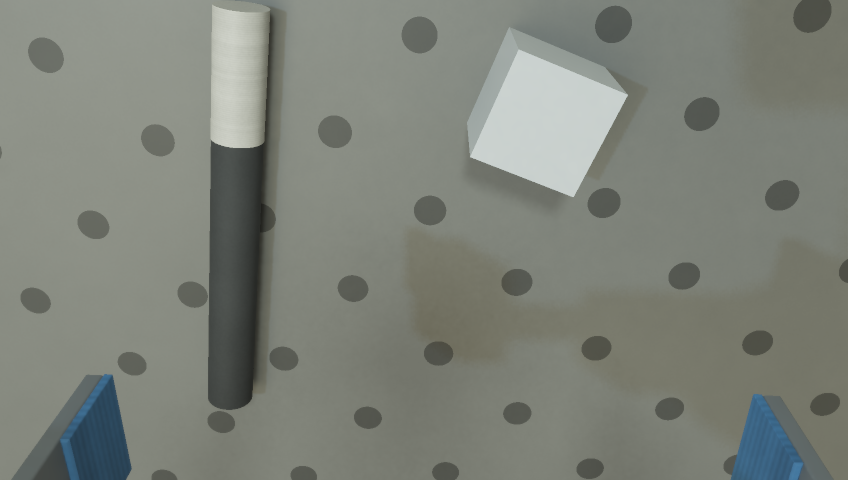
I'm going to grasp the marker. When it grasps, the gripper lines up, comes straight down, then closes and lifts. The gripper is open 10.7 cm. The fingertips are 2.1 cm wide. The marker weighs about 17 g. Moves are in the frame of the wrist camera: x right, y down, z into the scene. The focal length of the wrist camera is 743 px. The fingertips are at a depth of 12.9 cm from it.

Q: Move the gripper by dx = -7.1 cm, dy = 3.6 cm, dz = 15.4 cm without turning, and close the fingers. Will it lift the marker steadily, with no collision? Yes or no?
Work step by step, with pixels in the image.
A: Open fingertips: (102, 417) and (381, 426)
Their height above the table: 0.5 cm
Way in: clear.
Between the pads: nothing. They close 0.3 cm to the side of it.
Answer: No
